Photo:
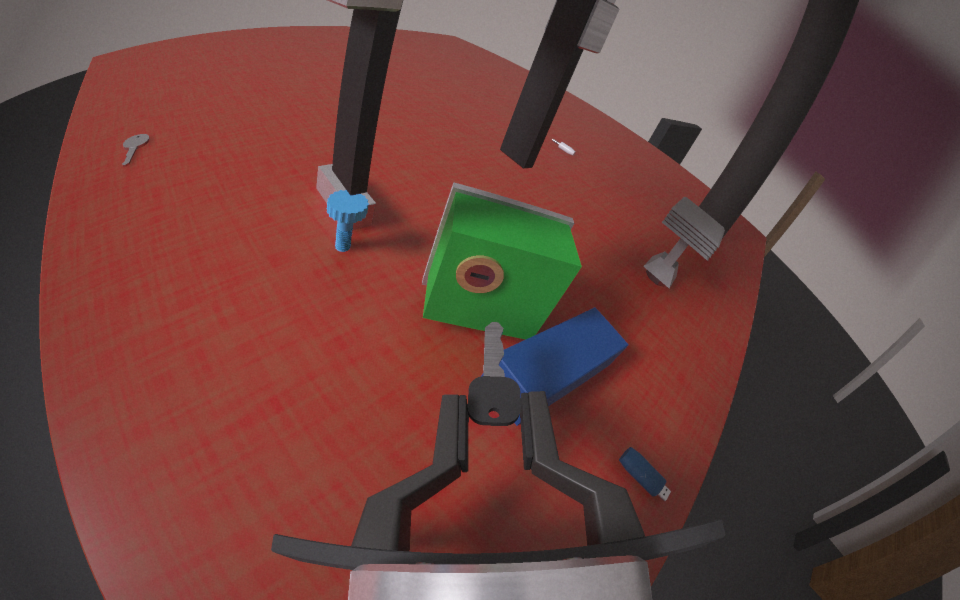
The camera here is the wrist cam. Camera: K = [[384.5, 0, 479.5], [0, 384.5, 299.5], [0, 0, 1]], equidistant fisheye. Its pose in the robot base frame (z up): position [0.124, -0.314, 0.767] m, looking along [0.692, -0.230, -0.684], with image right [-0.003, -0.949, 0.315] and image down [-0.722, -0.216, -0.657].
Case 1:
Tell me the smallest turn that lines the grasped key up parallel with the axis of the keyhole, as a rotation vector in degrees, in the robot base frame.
[0, 2, 2]
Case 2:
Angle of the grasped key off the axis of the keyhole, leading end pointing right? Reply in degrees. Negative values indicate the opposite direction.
2
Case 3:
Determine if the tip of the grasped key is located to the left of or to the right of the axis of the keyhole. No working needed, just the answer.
Right
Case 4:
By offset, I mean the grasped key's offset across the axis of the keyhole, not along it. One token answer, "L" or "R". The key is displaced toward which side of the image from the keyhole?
R
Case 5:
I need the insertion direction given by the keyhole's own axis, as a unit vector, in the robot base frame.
[1.00, 0.00, 0.00]
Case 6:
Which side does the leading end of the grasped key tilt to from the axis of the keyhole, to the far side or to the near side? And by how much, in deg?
1° to the near side
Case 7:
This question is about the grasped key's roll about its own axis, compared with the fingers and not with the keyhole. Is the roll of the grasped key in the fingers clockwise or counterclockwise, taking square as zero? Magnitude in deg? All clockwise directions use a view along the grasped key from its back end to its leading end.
5° clockwise
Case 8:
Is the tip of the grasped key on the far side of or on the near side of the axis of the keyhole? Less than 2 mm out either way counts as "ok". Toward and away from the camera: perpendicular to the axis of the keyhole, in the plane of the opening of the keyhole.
ok
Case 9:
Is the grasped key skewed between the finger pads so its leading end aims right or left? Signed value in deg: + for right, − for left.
2
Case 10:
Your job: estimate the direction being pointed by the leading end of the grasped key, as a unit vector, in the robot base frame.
[1.00, -0.03, 0.03]
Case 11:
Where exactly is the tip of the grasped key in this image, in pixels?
[494, 323]
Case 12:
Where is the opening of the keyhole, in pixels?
[479, 276]
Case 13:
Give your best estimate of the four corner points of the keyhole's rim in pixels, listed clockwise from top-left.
[471, 272], [489, 276], [487, 280], [469, 276]
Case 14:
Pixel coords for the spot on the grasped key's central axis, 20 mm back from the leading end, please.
[494, 365]
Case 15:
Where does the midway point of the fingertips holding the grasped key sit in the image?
[493, 402]
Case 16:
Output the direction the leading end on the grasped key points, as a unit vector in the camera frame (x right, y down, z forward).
[0.03, -0.73, 0.68]
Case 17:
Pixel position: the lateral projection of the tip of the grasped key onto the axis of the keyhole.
[479, 324]
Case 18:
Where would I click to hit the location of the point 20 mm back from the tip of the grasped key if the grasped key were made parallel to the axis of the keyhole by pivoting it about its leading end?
[496, 364]
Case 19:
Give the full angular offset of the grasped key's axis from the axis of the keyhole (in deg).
2
